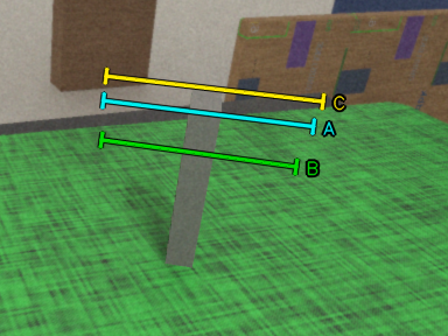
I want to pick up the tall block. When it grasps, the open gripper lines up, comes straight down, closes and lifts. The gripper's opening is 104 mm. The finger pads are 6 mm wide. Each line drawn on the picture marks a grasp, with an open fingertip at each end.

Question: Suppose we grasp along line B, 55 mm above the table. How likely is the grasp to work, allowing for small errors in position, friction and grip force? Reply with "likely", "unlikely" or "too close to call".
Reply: likely
